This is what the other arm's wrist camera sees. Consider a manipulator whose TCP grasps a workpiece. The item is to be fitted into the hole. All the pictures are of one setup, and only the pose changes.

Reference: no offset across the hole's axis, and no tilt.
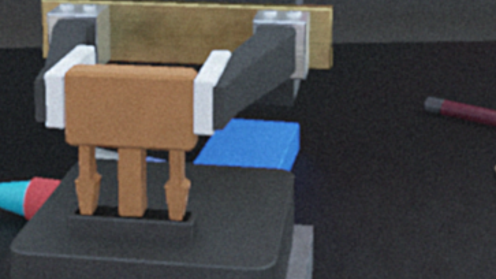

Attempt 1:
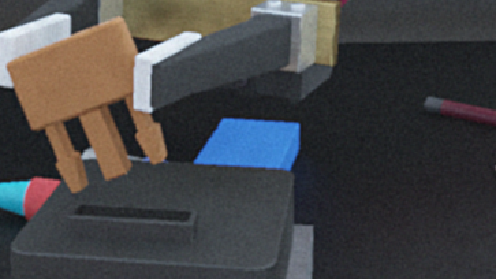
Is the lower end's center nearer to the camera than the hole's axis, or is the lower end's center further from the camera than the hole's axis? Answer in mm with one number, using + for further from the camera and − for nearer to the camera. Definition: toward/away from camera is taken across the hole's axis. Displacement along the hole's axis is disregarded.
6
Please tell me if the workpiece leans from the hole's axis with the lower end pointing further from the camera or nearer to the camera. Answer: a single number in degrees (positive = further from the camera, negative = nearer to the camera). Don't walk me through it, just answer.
-9
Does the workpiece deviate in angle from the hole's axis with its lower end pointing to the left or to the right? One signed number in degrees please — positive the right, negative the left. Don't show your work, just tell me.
21
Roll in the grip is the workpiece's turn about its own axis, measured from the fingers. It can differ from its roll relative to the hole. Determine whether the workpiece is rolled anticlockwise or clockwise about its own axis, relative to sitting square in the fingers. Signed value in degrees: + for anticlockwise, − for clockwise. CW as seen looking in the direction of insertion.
14
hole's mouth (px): [133, 212]
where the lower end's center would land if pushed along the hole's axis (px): [120, 204]

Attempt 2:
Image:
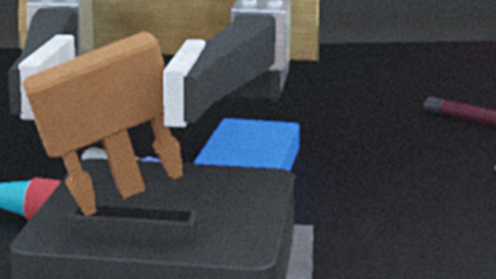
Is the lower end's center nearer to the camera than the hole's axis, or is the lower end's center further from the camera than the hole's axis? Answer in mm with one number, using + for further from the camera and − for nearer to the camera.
-5
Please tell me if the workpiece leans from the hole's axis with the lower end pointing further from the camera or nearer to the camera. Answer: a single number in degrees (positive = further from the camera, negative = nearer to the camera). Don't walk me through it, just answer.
12
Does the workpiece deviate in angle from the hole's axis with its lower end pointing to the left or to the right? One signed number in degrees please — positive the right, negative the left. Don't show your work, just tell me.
14
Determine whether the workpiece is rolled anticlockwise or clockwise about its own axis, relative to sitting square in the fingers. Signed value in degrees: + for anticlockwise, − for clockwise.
30
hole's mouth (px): [133, 212]
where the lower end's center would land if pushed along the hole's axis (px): [132, 220]

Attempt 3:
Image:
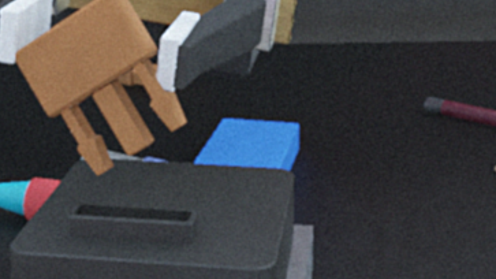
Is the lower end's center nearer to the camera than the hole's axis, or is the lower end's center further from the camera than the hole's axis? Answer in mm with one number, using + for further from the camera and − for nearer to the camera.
0
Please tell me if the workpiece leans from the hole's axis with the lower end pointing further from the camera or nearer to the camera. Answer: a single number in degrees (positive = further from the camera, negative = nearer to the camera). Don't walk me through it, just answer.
-19
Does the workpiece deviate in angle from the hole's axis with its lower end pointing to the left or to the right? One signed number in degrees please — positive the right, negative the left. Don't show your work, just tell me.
30
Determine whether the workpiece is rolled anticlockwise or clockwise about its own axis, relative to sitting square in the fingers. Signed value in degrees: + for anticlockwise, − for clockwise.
-9
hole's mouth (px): [133, 212]
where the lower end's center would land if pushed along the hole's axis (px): [142, 212]

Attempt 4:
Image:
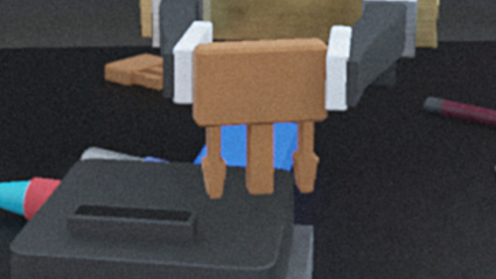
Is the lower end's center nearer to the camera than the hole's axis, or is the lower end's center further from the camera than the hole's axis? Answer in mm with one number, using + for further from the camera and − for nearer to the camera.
-4
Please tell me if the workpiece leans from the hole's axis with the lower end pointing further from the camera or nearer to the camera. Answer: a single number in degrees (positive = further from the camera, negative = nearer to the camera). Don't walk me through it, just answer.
0
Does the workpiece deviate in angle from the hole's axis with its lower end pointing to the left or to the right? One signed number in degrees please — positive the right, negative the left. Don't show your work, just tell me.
0
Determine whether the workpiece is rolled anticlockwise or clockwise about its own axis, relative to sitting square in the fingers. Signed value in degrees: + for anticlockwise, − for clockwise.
19
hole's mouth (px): [133, 212]
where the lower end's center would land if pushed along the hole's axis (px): [259, 218]

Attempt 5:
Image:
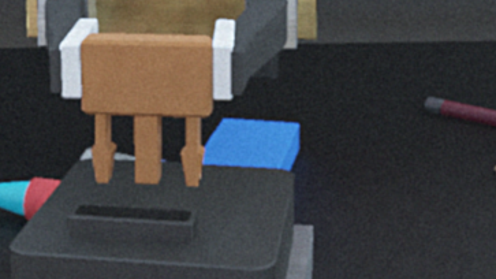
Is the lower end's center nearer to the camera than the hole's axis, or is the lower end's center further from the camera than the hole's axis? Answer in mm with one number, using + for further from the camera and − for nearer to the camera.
4
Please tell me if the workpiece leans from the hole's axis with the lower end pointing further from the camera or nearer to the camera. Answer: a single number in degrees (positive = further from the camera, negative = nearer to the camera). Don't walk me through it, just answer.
0
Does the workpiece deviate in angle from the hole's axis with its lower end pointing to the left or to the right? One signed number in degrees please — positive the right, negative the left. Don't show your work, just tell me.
0
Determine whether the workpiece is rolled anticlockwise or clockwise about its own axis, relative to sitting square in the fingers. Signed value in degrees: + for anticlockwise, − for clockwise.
-3
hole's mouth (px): [133, 212]
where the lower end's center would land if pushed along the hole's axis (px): [149, 207]

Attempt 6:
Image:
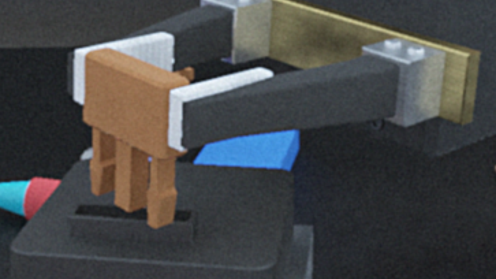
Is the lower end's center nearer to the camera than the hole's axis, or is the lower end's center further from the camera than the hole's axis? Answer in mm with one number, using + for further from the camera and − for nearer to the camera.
-2
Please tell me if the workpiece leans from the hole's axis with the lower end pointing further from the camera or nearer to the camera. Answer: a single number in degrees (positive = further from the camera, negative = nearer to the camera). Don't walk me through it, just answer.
3
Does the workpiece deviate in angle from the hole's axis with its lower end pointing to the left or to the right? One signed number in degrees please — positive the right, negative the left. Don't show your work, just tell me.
-2
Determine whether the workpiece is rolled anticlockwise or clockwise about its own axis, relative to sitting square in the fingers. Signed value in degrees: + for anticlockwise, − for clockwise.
0
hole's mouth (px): [133, 212]
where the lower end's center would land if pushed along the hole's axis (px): [131, 216]
